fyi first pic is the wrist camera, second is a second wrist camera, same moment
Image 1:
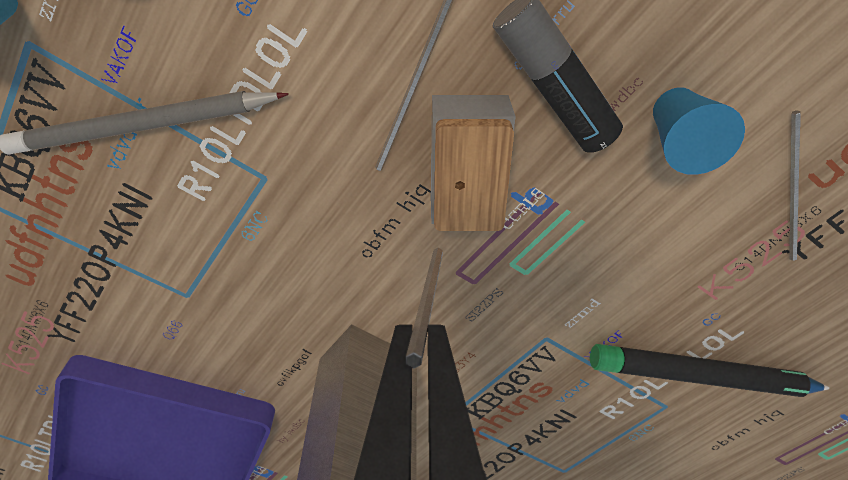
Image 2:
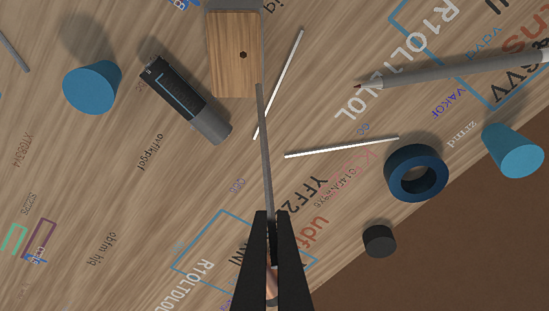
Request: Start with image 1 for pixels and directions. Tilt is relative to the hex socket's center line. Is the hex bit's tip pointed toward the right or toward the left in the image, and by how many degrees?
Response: Toward the right, 3.0°

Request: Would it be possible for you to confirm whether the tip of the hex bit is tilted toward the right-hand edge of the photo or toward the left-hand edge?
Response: It is tilted toward the right-hand edge.

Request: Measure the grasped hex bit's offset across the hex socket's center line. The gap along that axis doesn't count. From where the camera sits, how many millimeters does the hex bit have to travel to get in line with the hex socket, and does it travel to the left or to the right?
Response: 10 mm, to the right

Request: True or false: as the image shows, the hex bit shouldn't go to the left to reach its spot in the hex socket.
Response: True

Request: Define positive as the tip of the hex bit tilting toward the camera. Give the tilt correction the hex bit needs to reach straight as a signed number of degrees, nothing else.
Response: 23.1

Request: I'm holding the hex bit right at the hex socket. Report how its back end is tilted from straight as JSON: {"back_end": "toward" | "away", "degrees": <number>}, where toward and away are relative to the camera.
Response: {"back_end": "toward", "degrees": 23.1}

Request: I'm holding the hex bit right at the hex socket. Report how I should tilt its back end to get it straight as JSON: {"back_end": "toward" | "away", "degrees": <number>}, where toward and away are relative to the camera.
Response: {"back_end": "away", "degrees": 23.1}
